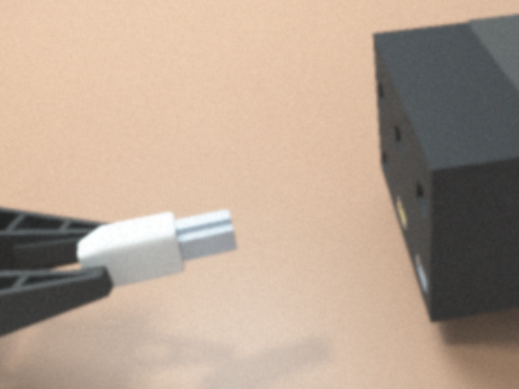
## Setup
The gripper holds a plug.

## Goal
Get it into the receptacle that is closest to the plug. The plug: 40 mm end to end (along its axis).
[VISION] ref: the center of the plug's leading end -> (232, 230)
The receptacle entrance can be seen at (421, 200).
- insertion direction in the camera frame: [0.98, -0.15, 0.12]
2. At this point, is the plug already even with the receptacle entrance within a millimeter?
no
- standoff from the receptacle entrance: 56.1 mm
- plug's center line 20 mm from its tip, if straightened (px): (162, 241)
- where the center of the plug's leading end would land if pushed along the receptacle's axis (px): (420, 200)
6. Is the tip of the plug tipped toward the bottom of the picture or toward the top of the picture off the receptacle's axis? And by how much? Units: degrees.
up, 4°
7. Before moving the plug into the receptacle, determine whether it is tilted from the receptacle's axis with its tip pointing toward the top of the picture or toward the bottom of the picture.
up
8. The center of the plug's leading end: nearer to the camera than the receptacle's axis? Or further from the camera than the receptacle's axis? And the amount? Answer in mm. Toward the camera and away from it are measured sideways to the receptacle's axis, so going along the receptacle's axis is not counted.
Can't tell exactly from this view: somewhere between 3.0 mm nearer and 9.0 mm further. A closer look or another angle would help.
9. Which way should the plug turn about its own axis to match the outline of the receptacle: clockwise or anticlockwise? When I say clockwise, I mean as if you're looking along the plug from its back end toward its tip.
clockwise
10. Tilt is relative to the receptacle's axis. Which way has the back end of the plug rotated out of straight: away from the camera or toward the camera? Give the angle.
Toward the camera, 11°
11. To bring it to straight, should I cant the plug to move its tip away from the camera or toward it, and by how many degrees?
Tip toward the camera, 11°
